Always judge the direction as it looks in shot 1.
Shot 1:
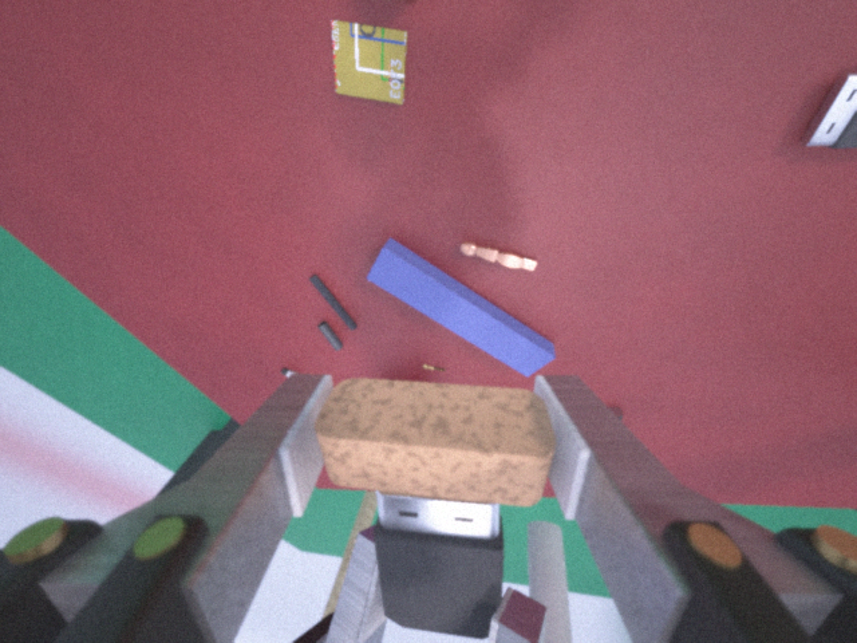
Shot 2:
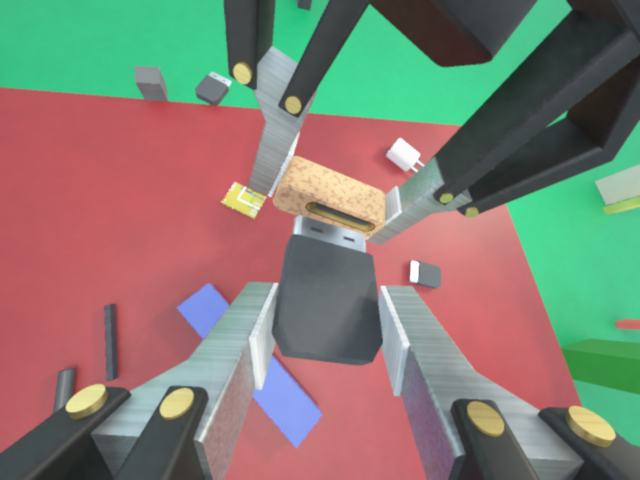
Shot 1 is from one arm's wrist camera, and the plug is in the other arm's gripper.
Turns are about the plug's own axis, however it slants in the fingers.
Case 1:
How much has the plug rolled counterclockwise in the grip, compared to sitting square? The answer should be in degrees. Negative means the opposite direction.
22.8
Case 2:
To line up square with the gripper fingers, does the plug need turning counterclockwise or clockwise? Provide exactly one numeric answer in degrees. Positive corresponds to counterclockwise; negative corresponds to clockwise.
-22.8
